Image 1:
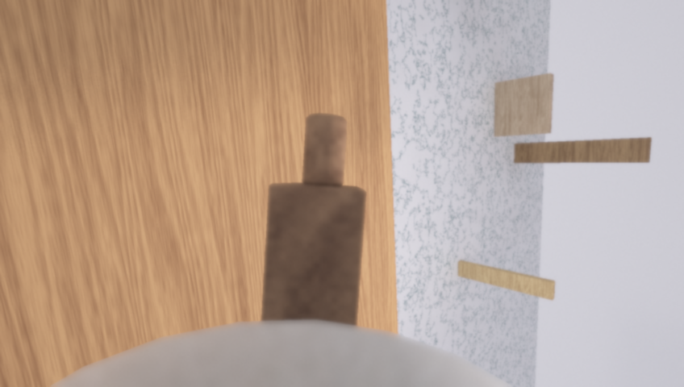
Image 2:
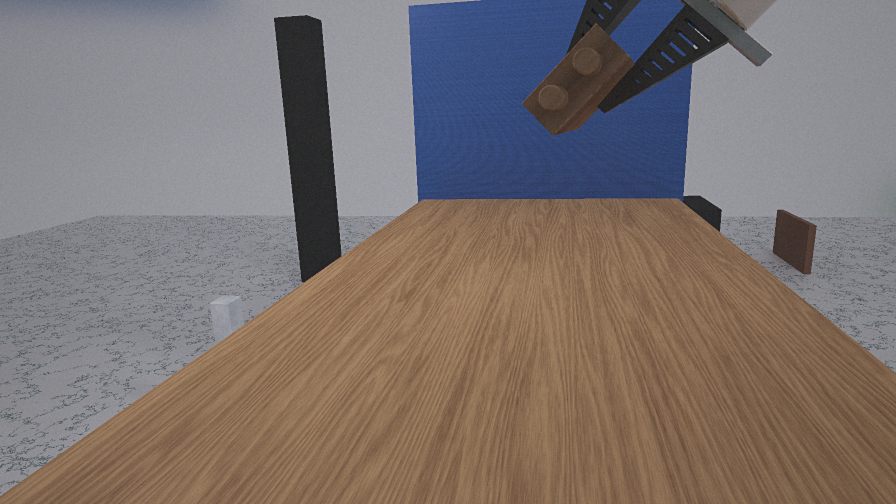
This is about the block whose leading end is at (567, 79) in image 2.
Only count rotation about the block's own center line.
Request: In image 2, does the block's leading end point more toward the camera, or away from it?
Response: Toward

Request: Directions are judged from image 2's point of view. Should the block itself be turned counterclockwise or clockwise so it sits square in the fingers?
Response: Counterclockwise

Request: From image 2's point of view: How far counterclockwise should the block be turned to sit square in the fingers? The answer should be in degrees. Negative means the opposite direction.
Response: 3

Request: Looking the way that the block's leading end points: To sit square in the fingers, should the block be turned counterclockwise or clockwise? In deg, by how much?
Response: Clockwise, 3°
